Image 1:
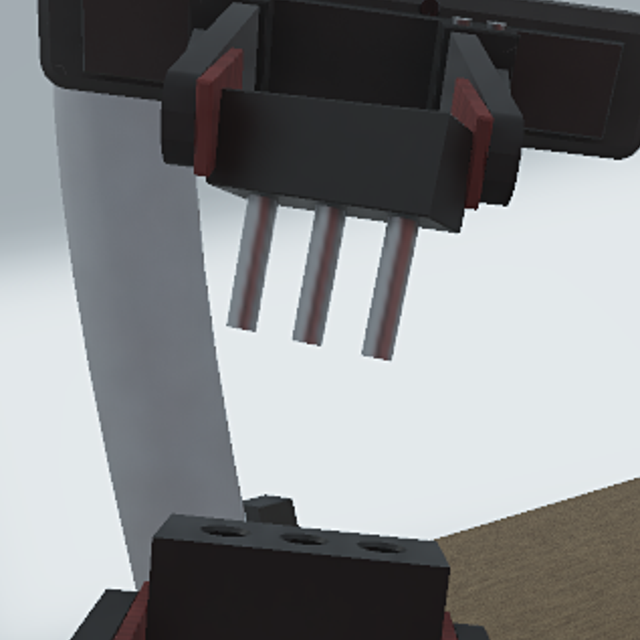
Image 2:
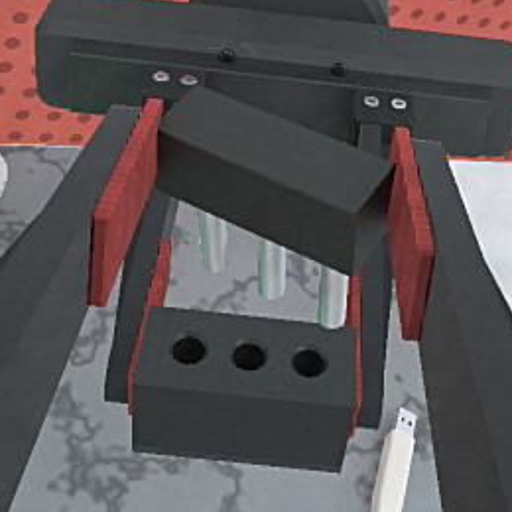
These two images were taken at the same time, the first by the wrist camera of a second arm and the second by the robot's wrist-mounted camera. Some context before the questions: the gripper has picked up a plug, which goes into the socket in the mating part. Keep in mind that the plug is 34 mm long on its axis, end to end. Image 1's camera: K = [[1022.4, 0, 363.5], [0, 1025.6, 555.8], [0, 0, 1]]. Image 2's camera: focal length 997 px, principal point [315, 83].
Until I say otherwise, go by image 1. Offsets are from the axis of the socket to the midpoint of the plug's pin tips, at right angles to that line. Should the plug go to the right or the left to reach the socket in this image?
The right
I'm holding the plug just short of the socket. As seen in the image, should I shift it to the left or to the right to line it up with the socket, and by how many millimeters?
To the right, 2.6 mm
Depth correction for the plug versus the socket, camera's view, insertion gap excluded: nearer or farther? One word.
nearer
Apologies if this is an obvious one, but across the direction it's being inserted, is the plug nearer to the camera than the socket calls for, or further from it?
further
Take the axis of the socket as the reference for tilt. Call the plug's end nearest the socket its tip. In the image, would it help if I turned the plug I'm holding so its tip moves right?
Yes
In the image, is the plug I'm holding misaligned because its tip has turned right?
No
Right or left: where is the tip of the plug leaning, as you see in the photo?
left
